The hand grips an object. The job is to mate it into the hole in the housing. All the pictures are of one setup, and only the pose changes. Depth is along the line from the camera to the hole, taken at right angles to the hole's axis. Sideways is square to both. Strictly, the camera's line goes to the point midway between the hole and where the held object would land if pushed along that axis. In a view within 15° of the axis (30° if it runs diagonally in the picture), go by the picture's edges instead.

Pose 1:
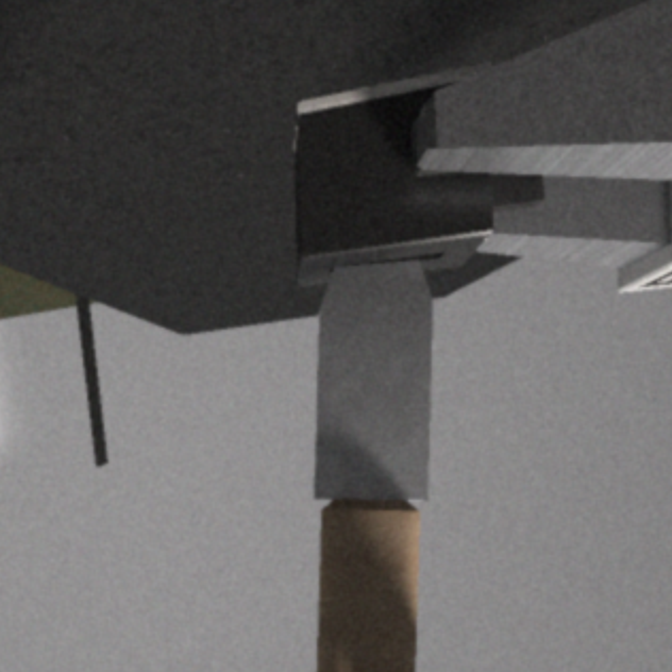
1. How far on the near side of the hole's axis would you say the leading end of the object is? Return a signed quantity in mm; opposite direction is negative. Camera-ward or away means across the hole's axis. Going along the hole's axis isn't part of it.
+7.4
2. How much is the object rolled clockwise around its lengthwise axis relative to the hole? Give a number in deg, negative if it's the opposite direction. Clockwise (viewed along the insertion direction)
0
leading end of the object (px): (375, 265)
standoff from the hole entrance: 2.8 mm

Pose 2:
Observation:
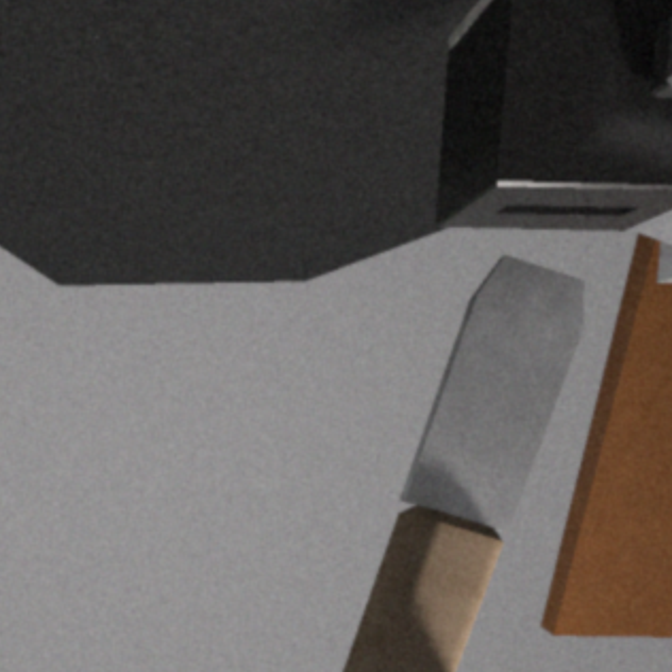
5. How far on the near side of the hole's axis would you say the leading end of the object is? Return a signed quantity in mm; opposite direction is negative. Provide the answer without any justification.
-6.9
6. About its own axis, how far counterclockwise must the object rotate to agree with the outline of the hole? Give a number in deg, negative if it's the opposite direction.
0
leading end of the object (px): (542, 268)
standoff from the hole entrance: 6.5 mm

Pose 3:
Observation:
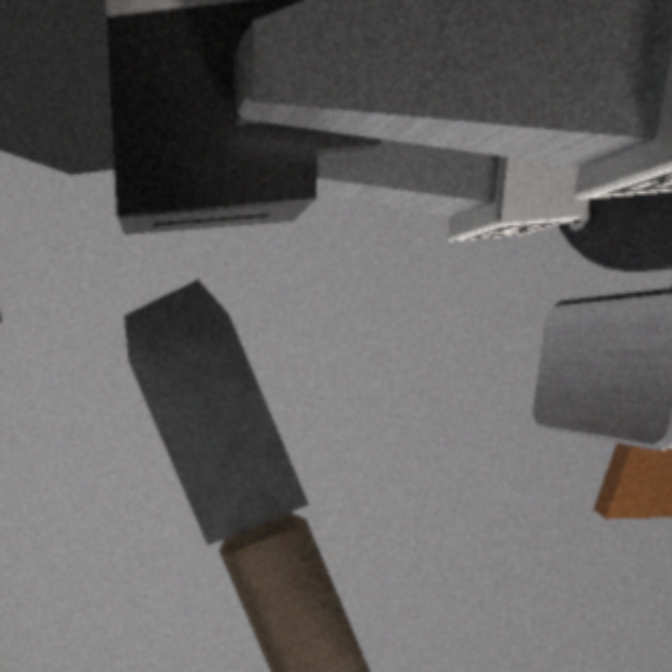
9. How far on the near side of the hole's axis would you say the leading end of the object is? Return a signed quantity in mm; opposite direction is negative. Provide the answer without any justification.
+4.3
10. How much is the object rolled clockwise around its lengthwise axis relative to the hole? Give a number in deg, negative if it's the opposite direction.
0
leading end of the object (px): (160, 298)
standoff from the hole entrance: 12.8 mm

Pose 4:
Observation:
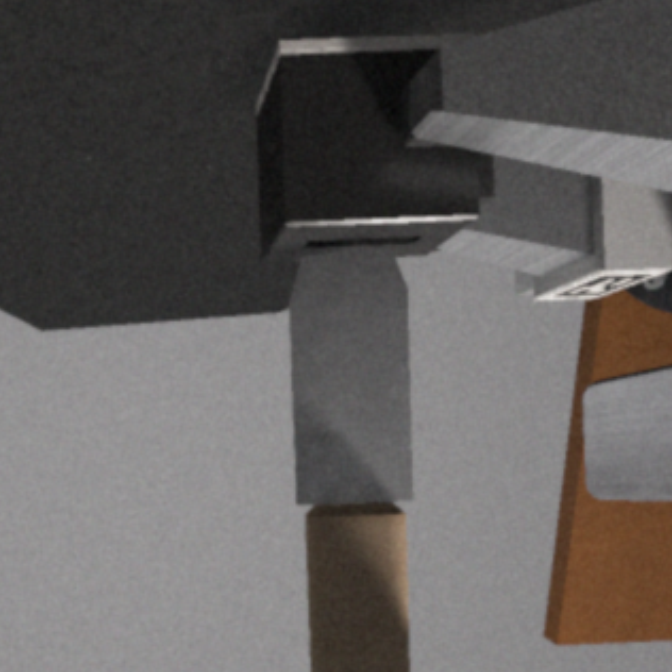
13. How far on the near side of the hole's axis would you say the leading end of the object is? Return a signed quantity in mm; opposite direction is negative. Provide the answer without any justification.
+3.7
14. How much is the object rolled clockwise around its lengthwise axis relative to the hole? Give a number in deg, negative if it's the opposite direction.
-14
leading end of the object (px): (344, 251)
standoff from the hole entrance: 2.5 mm

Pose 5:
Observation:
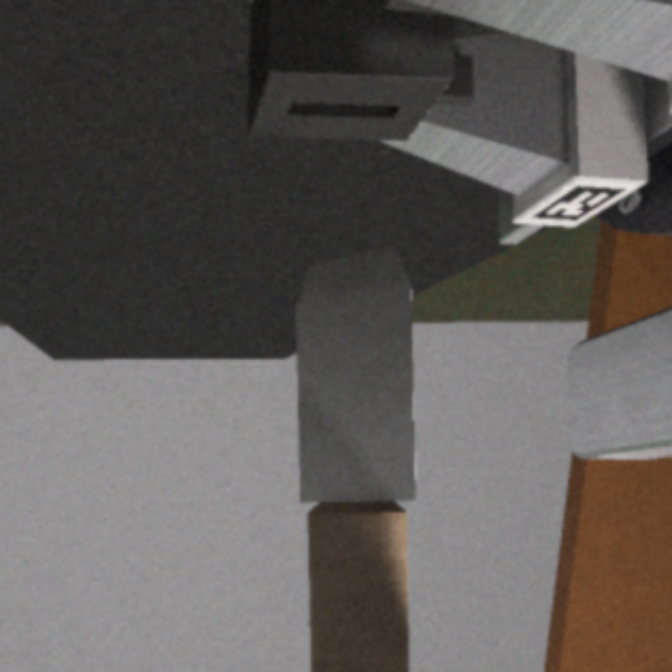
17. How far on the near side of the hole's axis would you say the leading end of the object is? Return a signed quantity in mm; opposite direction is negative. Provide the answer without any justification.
+1.7
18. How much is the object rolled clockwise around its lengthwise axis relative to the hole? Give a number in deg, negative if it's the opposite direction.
-32
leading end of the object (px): (350, 257)
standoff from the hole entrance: 29.5 mm

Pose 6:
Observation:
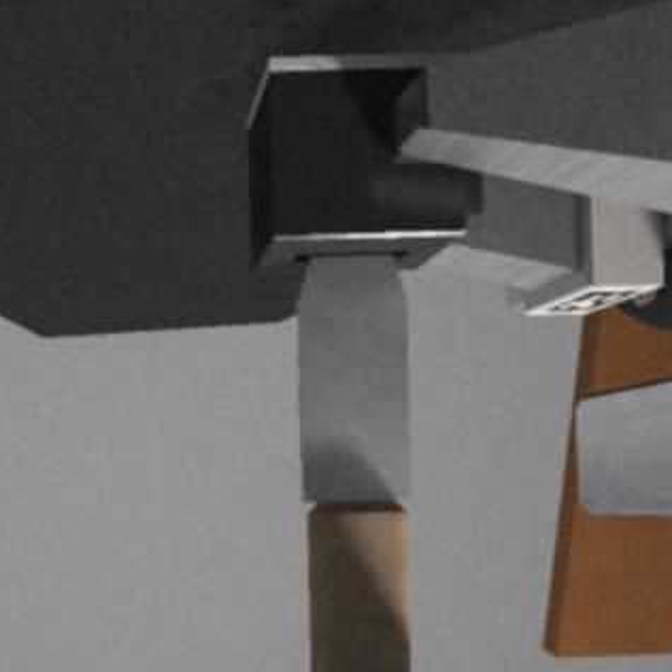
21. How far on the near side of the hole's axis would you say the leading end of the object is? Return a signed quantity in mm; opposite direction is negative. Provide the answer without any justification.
0.0
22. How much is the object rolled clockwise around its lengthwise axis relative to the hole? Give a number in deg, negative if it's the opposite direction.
0
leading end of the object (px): (350, 257)
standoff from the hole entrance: 0.1 mm

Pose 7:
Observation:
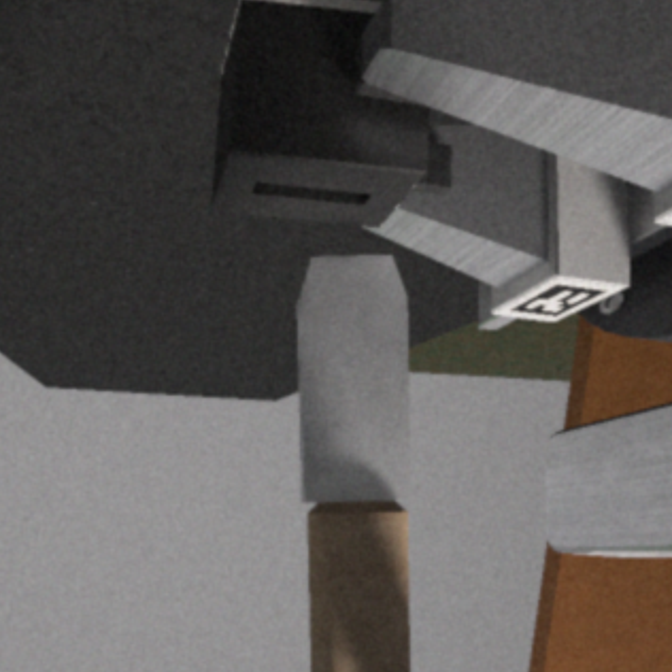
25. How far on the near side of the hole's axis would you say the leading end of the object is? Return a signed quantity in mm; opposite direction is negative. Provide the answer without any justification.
-7.2
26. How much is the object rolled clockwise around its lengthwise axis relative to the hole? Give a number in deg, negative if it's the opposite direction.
-1
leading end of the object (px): (350, 257)
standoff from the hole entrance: 8.3 mm

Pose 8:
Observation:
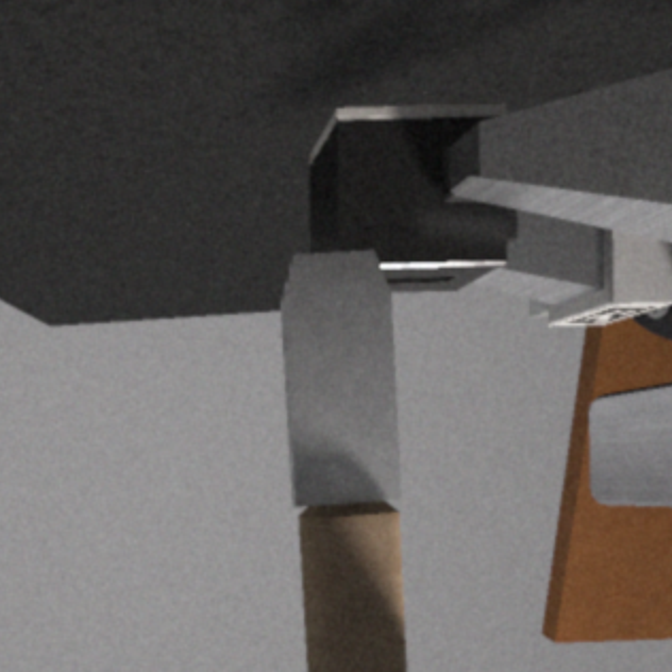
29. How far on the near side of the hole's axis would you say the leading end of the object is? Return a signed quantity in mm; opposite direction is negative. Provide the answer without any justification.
+23.0
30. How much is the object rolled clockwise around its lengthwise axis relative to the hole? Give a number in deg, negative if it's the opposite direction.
+2
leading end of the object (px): (333, 253)
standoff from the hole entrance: 0.5 mm
